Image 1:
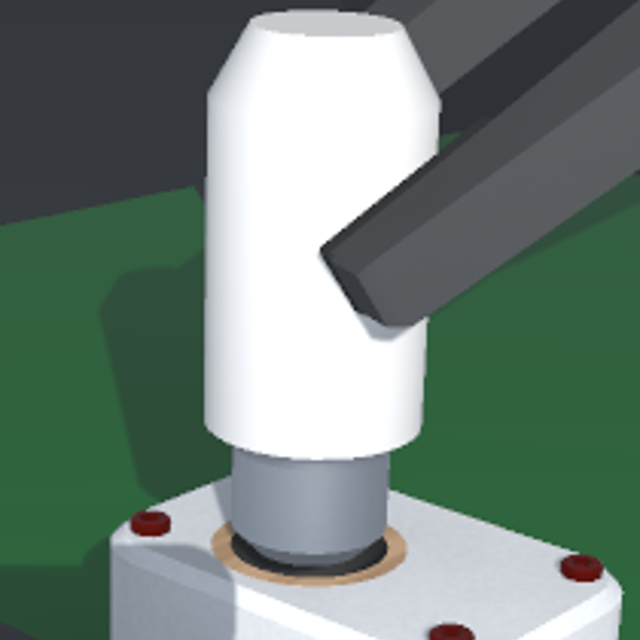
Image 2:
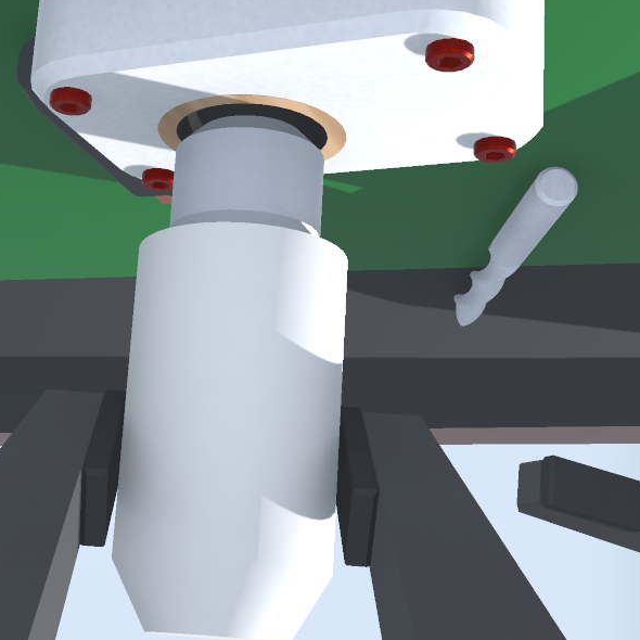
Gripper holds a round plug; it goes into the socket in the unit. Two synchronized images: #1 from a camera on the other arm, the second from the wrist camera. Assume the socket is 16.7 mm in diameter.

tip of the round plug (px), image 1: (308, 543)
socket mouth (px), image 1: (309, 545)
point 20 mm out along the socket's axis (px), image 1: (315, 365)
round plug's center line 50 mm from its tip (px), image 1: (325, 67)
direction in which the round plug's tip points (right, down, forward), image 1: [-0.03, 0.92, 0.40]
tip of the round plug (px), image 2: (251, 137)
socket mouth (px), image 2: (251, 135)
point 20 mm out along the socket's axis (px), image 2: (239, 309)
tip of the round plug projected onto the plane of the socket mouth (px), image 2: (251, 135)
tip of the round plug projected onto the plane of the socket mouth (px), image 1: (308, 545)

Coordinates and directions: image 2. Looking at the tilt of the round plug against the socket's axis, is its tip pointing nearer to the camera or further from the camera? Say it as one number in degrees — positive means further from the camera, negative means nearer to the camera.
0.1

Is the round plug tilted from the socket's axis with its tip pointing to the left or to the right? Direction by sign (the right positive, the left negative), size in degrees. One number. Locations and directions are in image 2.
0.0

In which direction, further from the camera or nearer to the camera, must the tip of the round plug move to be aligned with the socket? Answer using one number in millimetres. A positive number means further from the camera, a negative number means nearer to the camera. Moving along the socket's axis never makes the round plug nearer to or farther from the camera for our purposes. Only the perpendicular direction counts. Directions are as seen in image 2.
-0.1
